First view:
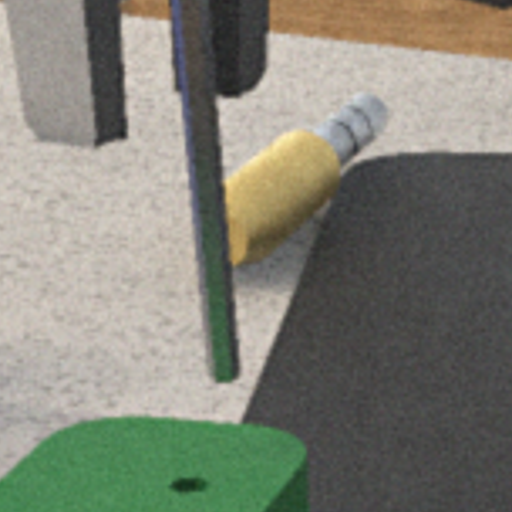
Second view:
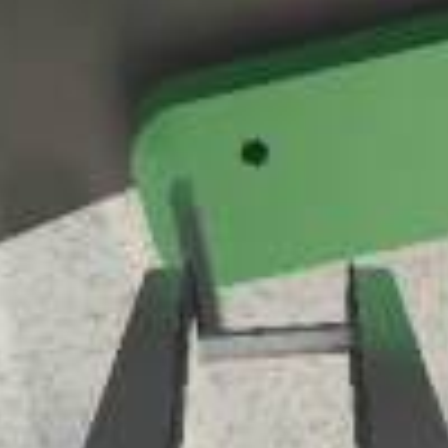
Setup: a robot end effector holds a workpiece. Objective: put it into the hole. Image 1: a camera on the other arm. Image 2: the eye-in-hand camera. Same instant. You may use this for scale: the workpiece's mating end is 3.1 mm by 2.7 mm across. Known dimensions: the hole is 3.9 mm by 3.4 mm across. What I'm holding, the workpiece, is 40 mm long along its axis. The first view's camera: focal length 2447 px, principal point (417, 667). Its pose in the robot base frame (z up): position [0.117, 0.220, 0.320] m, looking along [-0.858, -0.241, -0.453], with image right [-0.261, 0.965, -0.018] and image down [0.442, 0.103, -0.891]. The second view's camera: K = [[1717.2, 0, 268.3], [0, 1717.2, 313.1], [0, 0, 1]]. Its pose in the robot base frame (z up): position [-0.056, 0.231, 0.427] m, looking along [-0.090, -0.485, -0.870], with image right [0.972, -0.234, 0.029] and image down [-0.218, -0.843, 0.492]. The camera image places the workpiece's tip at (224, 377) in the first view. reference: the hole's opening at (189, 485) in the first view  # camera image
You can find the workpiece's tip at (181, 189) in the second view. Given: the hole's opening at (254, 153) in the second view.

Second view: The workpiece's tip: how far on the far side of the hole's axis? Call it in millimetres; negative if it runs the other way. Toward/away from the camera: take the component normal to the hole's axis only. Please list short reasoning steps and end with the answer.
The second view: leading end at (181, 189), hole at (254, 153)
The first view: leading end at (224, 377), hole at (189, 485)
Let g be the gap along the axis, d the offset away from the second view's camera, and s the offset to the right in the second view
s ≈ -8.8 mm
In the second view it looks 3.8 mm out along the axis: 0.41 g + 0.91 d + 0.05 s = 3.8
In the first view it looks 9.5 mm out along the axis: 0.92 g + 0.22 d - 0.31 s = 9.5
Solving: g = 7.0 mm, d = 1.5 mm
Answer: 1.5

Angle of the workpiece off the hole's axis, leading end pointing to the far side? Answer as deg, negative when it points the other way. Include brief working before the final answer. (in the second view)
If it were straight, the workpiece would be seen about 25° from end-on
It's seen about 24° from end-on
Its rear end leans 25 - 24 = 1° to the near side, so its leading end points to the far side
Answer: 1

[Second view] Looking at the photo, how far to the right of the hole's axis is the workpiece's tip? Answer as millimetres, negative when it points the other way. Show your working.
Leading end at (181, 189), hole at (254, 153)
Gap along the axis ≈ 6.9 mm
Pushed straight in, it lands at (182, 165)
Its miss has a component of 72.6 px left
Scale that way ≈ 8.22 px/mm
Offset = 72.6 / 8.22 = 8.8 mm
Answer: -8.8

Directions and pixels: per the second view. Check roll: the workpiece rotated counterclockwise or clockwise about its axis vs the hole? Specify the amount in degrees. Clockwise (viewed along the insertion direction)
Unclear from this view: probably between 32° clockwise and 3° counterclockwise. A closer look or another angle would help.

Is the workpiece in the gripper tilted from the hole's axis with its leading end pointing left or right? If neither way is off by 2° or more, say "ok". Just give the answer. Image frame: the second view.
Left
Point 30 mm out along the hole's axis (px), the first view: (167, 150)
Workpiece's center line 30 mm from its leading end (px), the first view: (194, 53)
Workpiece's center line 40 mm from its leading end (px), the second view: (216, 352)
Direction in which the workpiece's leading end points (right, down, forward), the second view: [-0.13, -0.46, 0.88]
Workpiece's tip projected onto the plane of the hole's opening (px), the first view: (228, 448)

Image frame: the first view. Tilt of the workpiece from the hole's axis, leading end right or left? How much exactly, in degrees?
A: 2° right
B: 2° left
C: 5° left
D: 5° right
A
